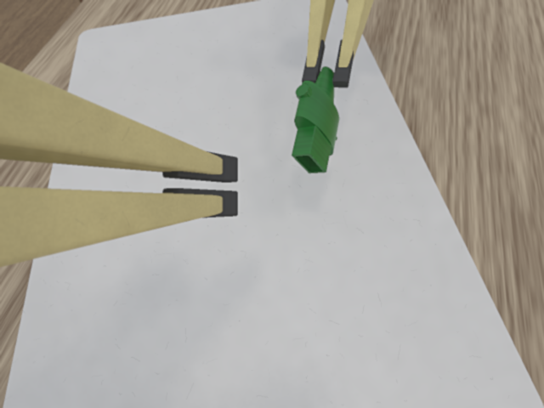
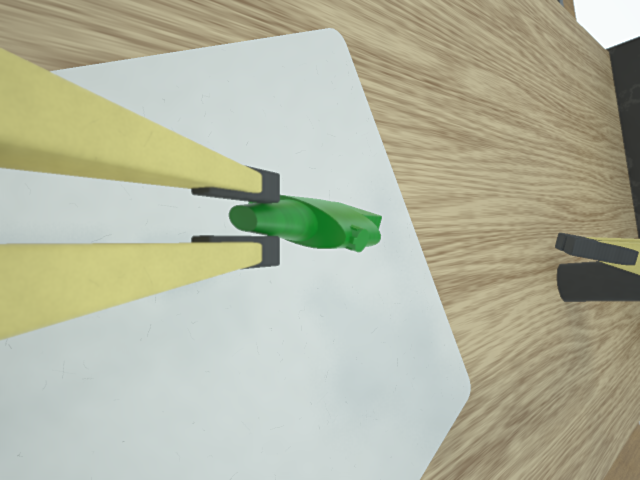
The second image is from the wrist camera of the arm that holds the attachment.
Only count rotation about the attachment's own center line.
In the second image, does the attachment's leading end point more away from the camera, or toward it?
Away
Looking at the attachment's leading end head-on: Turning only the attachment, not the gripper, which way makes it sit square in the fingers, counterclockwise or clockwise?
Clockwise
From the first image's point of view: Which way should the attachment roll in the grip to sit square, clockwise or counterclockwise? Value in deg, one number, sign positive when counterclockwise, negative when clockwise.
-18
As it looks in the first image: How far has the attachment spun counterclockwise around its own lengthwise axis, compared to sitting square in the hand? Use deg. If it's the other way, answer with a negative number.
+18
